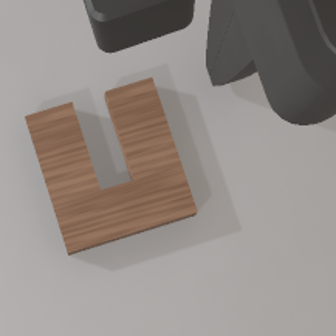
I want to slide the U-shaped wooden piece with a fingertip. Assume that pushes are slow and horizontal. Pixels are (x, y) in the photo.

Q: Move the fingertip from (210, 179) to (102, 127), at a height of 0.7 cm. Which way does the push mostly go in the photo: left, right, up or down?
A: left

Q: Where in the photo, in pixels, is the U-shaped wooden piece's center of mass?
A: (111, 171)

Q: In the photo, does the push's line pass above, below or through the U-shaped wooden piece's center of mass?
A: Above it

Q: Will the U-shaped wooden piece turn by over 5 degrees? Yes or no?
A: Yes
